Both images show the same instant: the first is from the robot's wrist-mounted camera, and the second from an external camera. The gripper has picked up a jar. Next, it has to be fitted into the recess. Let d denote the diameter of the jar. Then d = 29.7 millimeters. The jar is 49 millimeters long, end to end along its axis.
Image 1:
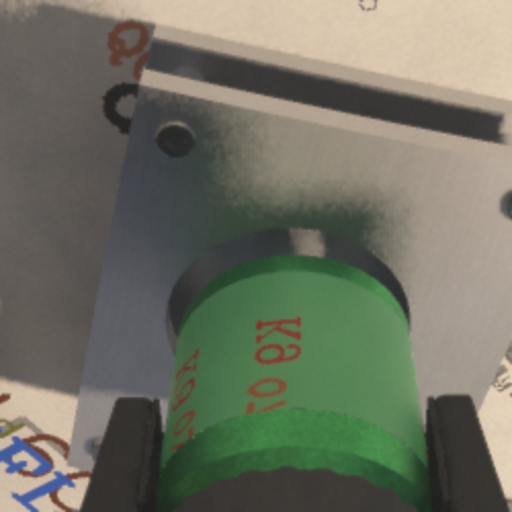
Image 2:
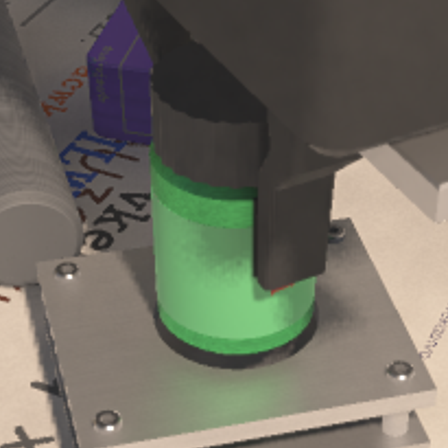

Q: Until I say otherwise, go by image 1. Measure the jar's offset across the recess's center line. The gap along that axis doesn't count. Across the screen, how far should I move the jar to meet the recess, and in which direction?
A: 0.8 mm to the left
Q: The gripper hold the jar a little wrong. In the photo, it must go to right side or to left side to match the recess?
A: Left side
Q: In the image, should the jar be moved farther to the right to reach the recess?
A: No
